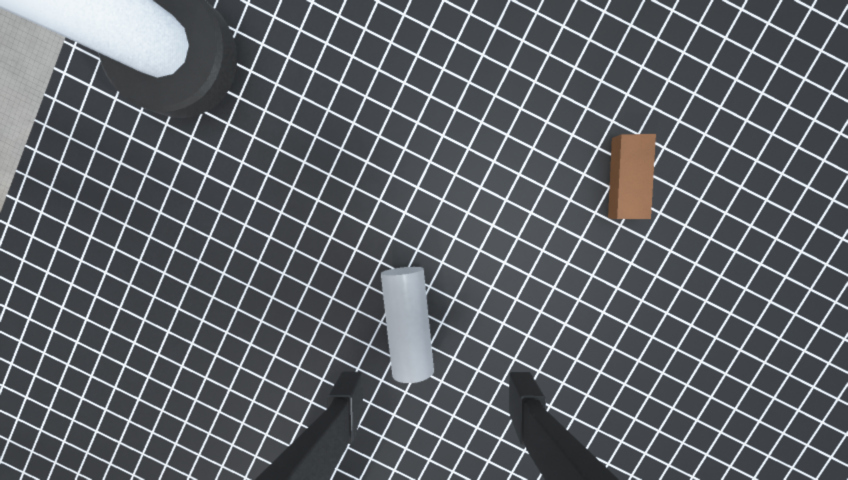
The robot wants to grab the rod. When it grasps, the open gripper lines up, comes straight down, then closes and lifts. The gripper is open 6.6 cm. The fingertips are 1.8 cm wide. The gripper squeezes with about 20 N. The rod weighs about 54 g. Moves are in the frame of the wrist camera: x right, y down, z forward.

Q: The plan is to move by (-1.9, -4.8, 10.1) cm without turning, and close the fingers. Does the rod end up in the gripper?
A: Yes.

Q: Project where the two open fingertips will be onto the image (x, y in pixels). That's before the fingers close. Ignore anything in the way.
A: (361, 268) and (449, 267)

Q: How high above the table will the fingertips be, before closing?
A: 0.9 cm
